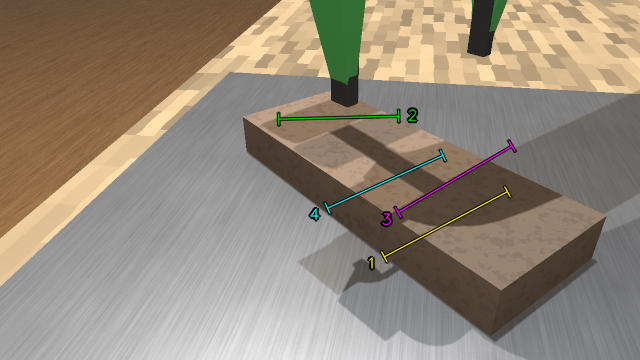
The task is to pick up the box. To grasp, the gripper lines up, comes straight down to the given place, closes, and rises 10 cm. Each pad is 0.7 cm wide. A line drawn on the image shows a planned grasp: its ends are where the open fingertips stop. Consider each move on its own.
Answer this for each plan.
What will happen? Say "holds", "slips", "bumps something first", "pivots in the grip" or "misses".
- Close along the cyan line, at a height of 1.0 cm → holds
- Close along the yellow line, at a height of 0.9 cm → holds
